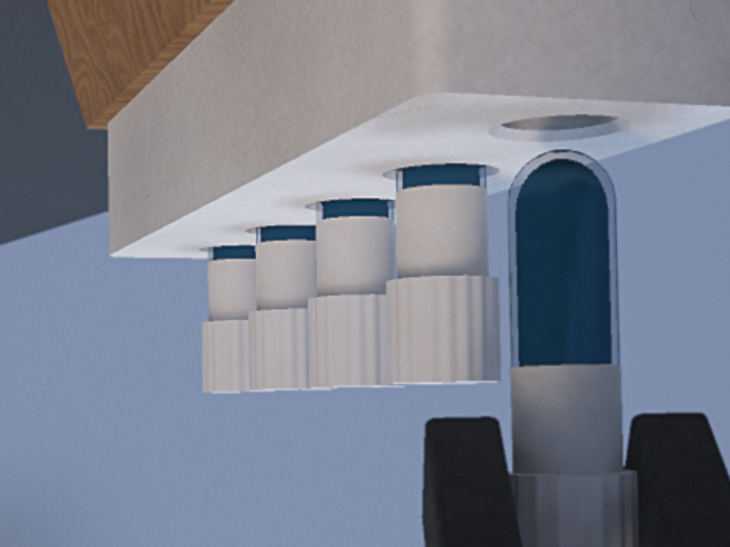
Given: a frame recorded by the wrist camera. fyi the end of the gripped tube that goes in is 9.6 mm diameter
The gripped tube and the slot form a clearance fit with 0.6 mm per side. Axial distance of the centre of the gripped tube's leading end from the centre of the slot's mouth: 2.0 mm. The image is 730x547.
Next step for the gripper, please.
It's lined up and straight, so slide it straight in.
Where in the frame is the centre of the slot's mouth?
(558, 128)
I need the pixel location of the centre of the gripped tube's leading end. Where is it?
(559, 150)
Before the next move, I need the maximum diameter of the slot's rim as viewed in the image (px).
122
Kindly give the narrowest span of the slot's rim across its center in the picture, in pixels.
22
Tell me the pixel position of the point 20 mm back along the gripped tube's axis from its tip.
(565, 373)
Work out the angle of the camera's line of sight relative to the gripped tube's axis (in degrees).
80
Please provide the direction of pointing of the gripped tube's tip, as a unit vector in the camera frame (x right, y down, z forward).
[-0.02, -1.00, 0.01]
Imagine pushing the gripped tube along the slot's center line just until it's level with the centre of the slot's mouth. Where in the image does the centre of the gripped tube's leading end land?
(559, 128)
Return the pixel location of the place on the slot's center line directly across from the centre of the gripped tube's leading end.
(559, 150)
